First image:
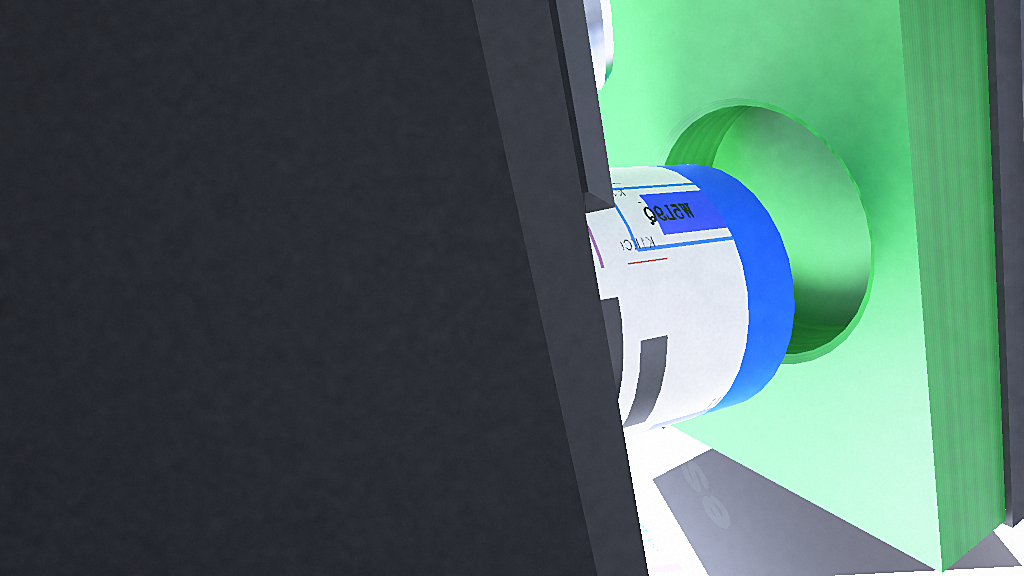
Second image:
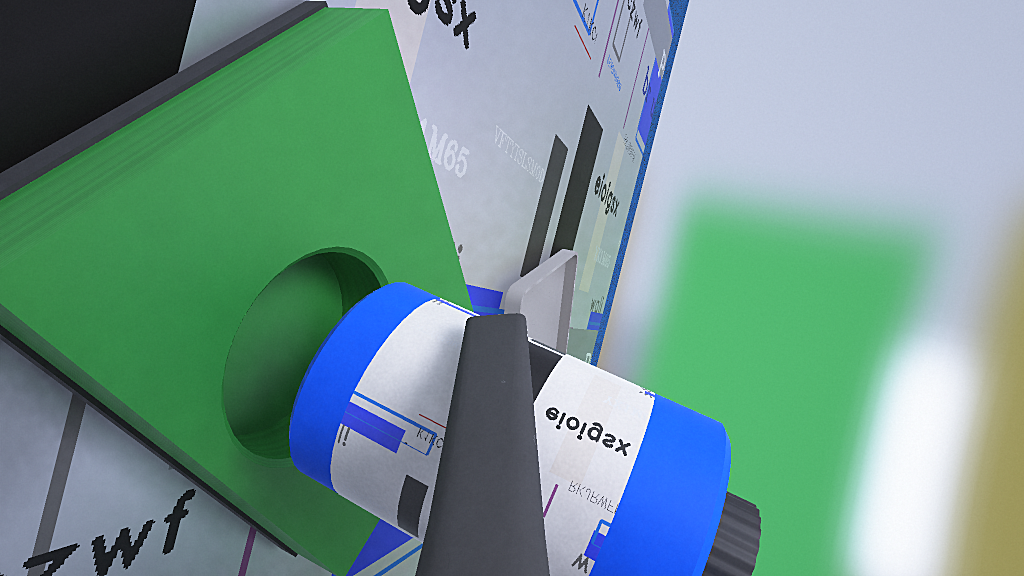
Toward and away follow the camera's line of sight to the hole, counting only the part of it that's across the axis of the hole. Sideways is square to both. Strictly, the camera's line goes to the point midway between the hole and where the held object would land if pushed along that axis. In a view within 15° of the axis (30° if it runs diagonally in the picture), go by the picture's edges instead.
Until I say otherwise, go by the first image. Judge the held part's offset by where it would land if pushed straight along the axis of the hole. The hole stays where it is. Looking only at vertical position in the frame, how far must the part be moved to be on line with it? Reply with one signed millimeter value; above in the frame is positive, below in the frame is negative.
+6.9 mm
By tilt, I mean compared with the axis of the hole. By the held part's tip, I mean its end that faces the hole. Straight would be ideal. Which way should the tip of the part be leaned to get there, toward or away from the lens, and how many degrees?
Toward the lens, 5°
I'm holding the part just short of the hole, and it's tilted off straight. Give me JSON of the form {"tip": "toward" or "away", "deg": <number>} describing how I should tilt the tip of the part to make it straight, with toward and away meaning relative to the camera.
{"tip": "toward", "deg": 5}
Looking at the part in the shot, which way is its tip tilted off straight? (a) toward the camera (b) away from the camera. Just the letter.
b
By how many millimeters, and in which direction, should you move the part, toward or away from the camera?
1.5 mm away from the camera
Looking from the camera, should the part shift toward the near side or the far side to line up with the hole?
Far side
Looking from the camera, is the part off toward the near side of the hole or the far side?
Near side
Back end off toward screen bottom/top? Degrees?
Toward screen top, 10°
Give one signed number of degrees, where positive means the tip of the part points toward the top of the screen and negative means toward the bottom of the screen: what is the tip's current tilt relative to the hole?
-10
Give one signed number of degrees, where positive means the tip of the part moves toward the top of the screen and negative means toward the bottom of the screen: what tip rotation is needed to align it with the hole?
10
